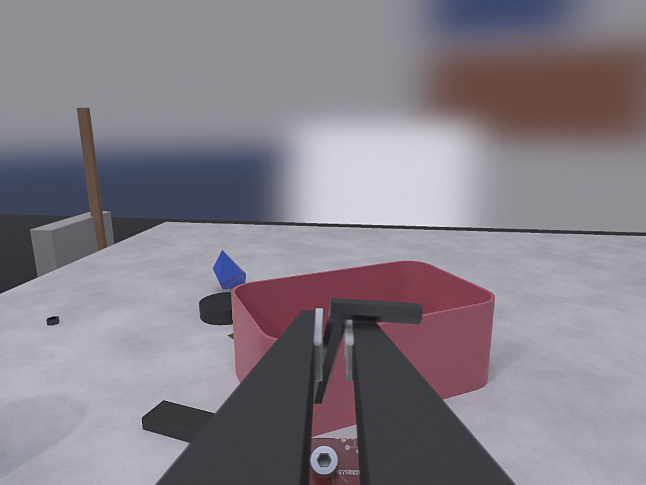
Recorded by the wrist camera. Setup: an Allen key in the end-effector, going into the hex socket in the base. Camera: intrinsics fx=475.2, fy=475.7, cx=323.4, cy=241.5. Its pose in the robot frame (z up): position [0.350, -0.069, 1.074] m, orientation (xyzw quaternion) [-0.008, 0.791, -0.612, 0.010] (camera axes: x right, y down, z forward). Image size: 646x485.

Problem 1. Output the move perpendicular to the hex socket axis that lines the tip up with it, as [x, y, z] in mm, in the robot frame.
[-0.9, 1.5, -1.1]
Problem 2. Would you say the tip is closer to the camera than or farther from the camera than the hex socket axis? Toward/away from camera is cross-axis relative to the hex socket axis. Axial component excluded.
Farther
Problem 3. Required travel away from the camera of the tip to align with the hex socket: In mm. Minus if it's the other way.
-2.0
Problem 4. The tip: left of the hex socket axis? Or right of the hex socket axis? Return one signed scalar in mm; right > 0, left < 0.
-0.7
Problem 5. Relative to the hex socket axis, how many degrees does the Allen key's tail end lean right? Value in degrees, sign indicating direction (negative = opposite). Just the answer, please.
7
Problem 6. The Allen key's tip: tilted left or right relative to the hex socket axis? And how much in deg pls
Left, 7°
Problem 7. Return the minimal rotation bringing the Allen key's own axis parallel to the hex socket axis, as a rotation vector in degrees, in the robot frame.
[0, 6, -4]
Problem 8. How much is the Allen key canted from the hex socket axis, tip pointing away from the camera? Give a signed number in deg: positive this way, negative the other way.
1
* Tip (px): [317, 397]
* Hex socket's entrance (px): [324, 459]
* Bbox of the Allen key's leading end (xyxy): [310, 390, 324, 404]
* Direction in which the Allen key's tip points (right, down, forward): [-0.11, 0.63, 0.77]
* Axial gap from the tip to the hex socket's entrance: 62.4 mm
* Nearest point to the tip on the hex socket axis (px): [320, 403]
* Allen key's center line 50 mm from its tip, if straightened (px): [311, 316]
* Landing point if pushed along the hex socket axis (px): [322, 455]
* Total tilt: 7°
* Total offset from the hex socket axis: 2.1 mm
